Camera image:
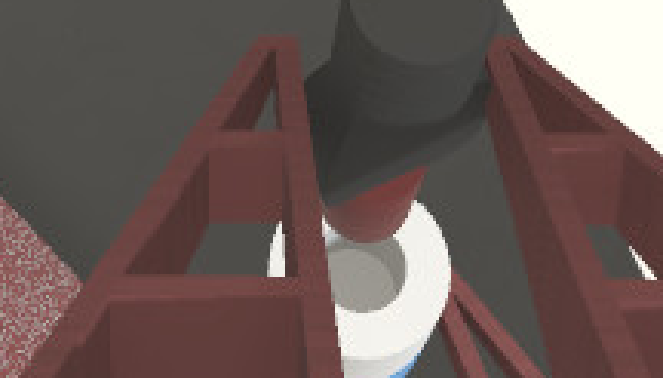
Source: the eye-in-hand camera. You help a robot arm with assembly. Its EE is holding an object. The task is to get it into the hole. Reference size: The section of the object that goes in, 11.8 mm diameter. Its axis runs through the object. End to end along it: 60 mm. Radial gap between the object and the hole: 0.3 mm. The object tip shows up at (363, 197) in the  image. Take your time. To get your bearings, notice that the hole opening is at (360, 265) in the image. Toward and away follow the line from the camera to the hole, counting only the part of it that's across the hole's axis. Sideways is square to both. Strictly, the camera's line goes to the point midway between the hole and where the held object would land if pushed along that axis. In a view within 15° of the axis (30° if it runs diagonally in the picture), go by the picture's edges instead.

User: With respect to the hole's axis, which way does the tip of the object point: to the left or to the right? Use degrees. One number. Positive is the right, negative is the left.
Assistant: 0

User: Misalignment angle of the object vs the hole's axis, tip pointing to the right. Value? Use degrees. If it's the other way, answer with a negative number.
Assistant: 0

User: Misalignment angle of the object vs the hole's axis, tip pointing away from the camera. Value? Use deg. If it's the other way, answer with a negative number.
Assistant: 0

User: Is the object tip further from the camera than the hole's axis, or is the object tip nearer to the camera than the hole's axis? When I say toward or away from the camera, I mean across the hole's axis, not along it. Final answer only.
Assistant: further

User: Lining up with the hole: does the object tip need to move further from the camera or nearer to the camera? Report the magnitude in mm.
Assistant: nearer, 3 mm

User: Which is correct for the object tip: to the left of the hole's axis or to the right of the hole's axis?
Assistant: left

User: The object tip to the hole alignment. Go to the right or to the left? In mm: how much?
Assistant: right, 2 mm

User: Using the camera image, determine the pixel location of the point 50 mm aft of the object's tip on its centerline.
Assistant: (410, 38)

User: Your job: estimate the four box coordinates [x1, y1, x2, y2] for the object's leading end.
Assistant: [318, 154, 408, 241]

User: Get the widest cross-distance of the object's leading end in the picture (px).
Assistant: 91 px

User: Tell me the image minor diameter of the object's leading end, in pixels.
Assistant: 85 px

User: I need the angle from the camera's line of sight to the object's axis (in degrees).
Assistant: 19°

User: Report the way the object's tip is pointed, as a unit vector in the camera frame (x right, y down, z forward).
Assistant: [0.01, 0.51, 0.86]

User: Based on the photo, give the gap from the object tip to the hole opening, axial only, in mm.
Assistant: 17 mm

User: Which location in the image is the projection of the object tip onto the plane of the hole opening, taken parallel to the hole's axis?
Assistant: (351, 237)
